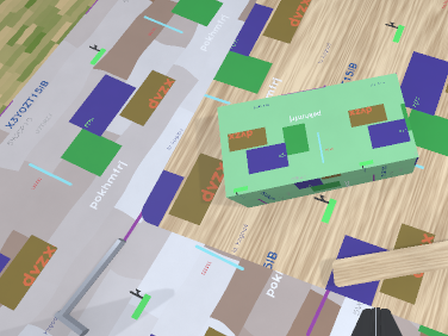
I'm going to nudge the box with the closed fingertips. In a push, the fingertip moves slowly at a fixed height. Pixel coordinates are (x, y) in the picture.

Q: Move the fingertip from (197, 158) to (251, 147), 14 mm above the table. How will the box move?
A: It slides along with almost no turn.
